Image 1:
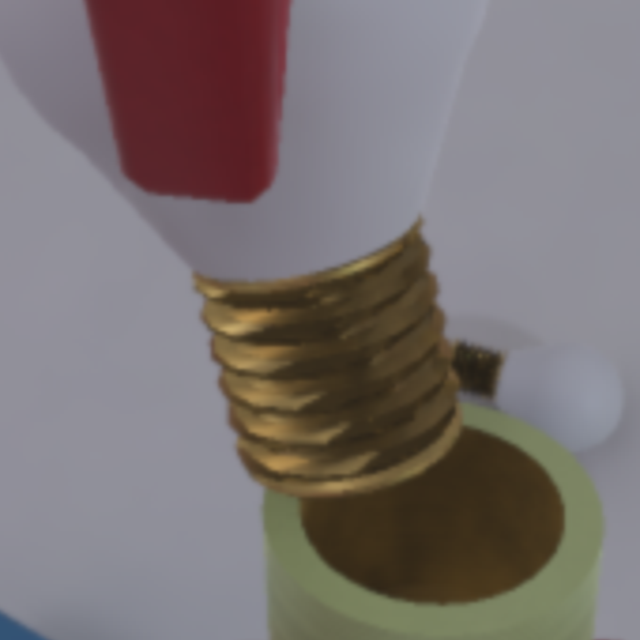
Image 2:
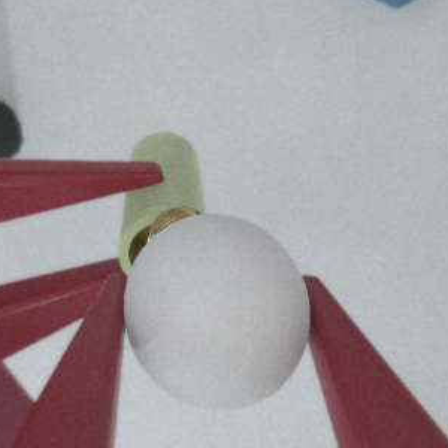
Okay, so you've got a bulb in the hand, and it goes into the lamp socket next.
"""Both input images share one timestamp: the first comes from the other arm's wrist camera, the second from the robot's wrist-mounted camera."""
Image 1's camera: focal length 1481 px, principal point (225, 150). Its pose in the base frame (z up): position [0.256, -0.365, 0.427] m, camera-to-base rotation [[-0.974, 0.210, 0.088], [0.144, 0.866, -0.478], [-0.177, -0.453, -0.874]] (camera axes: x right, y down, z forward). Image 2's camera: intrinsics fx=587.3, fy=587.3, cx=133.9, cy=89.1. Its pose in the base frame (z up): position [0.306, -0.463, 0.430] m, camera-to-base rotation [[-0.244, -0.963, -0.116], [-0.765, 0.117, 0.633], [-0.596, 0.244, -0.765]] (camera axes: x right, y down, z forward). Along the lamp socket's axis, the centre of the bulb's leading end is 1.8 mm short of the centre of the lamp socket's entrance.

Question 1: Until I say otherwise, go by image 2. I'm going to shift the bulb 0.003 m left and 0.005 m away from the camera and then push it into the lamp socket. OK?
Not yet. Swing the bulb's back end 9 deg left and 13 deg away from the camera, pivoting on its leading end. Then make that move, and push it straight in.
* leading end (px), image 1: (352, 439)
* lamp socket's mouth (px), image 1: (430, 505)
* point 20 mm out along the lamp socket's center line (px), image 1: (437, 211)
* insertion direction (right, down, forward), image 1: [0.05, 0.87, 0.49]
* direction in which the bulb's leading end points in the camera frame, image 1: [0.23, 0.92, 0.30]
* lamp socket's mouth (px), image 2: (164, 254)
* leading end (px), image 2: (179, 238)
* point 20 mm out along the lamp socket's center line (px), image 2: (165, 319)
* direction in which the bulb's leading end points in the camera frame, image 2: [-0.10, -0.09, 0.99]
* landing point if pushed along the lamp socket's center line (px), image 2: (179, 233)
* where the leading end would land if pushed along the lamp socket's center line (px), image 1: (352, 461)

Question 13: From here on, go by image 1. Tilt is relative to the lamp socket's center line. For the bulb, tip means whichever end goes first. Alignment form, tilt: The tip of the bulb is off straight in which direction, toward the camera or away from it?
The tip is off straight by 10° toward the camera.

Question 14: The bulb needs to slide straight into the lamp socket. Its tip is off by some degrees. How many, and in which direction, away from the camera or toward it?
10 degrees, toward the camera.
